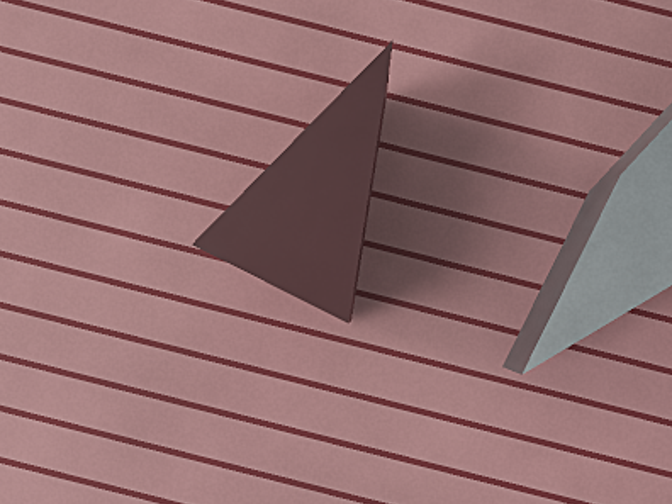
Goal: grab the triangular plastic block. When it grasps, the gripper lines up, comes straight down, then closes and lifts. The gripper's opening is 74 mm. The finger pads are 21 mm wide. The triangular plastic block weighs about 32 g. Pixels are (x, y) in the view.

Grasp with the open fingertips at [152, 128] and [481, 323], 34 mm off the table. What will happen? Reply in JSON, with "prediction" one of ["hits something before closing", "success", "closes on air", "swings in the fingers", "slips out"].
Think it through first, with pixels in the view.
Way in: clear.
The fingers overlap it by 9 mm from their tips.
Width at the pads: 28 mm
Once gripped, the pads press on it about 20° from head-on.
Weight: about 32 g
Center of mass: [317, 214], 3 mm horizontally from the middle of where it's gripped
The pads can hold that.
Answer: {"prediction": "success"}
